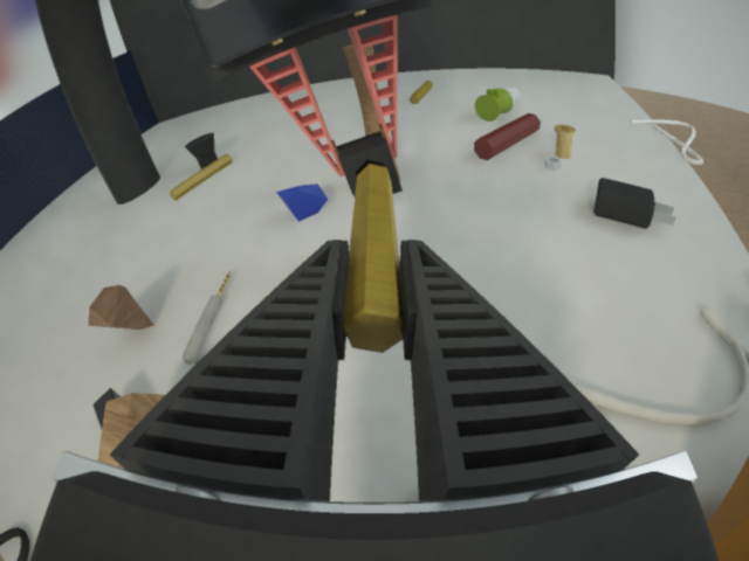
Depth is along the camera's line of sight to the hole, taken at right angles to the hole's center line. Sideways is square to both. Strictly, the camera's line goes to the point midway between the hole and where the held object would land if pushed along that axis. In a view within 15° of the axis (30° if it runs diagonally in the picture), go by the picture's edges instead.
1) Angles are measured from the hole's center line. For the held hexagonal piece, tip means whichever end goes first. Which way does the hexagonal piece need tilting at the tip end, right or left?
Left
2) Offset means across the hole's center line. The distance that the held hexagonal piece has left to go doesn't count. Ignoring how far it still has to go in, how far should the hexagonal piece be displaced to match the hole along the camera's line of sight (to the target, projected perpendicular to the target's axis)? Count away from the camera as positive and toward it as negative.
+4 mm
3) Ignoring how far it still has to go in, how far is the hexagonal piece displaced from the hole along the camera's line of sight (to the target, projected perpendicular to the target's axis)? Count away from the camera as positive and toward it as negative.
-4 mm
